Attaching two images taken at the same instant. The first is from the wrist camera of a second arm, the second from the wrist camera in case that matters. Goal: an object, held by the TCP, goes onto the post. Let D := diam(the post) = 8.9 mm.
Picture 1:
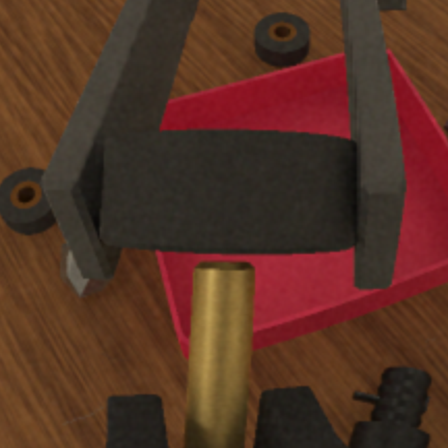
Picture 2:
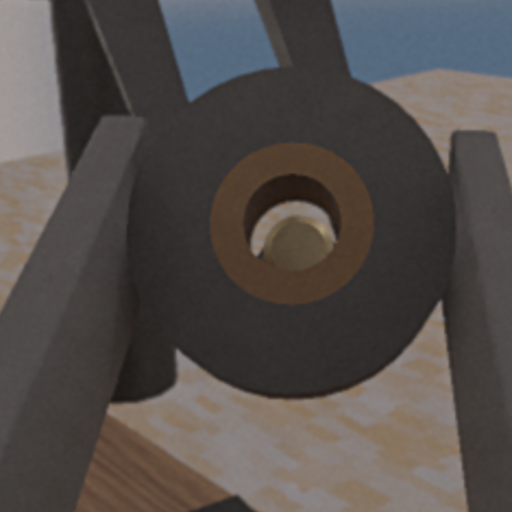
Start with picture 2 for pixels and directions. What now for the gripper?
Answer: It's lined up and straight, so slide it straight on.
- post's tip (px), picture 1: (224, 261)
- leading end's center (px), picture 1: (227, 247)
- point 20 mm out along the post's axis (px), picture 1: (228, 125)
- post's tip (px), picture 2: (298, 249)
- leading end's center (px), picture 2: (295, 245)
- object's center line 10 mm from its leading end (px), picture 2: (293, 229)
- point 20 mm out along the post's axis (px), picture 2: (296, 222)
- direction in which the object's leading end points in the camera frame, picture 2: [-0.02, 0.35, 0.94]
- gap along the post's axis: 2 mm
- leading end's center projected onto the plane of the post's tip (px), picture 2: (295, 247)
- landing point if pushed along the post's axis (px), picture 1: (227, 261)
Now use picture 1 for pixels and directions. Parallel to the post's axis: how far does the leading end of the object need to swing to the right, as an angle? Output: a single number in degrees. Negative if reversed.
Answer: 0.4
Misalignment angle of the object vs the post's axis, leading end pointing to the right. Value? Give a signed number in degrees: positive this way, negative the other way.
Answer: -0.4
